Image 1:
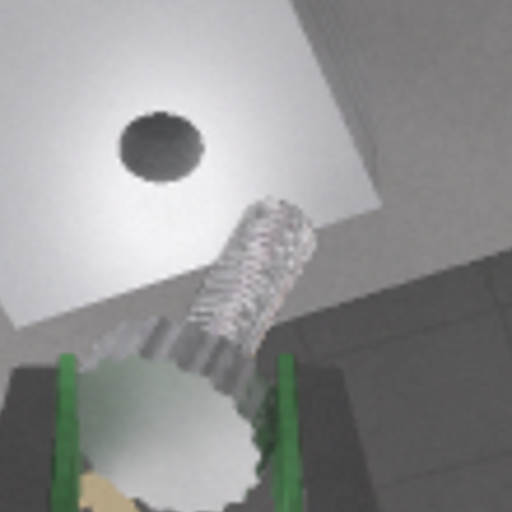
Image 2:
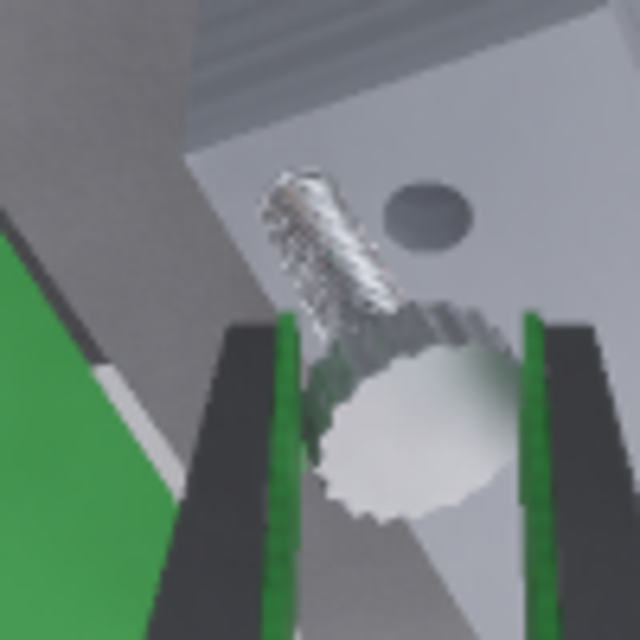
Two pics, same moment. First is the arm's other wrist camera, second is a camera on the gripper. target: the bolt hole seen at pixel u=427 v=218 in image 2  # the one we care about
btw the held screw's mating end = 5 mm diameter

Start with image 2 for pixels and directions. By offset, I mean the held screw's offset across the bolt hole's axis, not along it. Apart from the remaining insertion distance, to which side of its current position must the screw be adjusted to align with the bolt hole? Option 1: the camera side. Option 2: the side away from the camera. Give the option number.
2
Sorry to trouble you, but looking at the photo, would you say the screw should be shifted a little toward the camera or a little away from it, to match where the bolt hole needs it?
away
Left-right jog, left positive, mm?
-7.5 mm
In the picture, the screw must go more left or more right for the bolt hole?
More right
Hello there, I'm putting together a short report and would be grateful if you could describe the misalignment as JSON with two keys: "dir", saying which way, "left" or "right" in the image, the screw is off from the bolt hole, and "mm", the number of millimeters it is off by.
{"dir": "left", "mm": 7.5}
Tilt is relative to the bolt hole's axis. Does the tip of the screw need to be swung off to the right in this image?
Yes.
